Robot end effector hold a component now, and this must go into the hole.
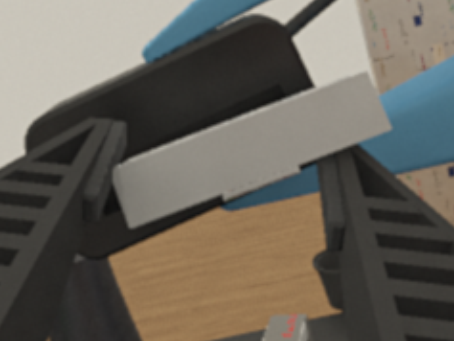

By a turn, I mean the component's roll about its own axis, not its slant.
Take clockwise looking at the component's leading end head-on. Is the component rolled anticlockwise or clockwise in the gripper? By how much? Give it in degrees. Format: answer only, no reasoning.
26° clockwise
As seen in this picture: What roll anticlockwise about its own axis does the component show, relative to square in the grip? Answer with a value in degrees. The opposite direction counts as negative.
26
